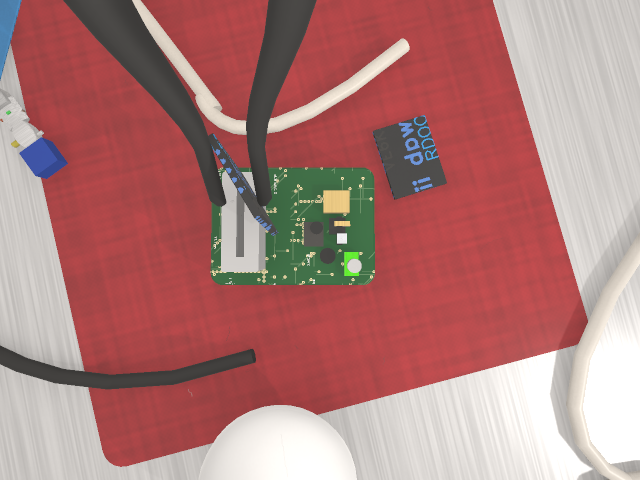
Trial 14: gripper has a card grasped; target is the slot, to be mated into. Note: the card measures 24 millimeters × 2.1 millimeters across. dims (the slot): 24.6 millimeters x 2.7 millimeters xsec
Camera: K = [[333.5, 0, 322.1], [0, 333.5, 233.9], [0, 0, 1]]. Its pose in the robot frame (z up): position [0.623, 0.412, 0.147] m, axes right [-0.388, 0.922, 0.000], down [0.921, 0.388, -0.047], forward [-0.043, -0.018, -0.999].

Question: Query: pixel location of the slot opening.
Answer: [240, 221]
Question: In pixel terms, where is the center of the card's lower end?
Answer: [257, 204]
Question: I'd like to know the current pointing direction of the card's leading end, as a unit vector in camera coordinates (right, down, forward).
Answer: [-0.01, 0.14, 0.99]
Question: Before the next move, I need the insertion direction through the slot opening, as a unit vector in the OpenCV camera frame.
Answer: [0.00, 0.05, 1.00]
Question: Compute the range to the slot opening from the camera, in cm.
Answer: 12.0 cm
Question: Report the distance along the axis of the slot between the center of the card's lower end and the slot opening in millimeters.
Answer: Unclear when looking along the axis: roughly 0 to 6 mm. A side view would settle it.
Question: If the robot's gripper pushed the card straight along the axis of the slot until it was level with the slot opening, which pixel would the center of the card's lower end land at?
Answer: [259, 206]
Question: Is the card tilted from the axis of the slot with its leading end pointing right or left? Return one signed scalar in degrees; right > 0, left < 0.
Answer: -0.3
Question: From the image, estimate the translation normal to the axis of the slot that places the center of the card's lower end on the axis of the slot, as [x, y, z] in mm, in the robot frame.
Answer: [7.6, -4.2, 0.0]
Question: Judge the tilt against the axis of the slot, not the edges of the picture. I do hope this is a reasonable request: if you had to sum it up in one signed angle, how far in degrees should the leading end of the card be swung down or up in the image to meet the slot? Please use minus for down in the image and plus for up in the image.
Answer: +5.3°
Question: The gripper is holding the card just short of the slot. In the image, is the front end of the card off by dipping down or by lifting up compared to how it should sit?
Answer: down
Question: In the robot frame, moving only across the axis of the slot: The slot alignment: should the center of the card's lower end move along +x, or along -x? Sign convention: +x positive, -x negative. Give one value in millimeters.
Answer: 7.6
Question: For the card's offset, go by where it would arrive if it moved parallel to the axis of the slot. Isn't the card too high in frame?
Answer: Yes
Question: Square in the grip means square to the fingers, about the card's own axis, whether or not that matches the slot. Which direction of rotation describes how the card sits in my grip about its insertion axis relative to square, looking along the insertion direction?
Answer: Counterclockwise
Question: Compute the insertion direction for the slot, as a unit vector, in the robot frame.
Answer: [0.00, 0.00, -1.00]
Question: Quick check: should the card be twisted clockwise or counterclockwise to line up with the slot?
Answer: clockwise
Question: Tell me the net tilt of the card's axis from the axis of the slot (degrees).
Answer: 5.3
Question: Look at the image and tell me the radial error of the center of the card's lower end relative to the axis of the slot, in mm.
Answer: 8.7
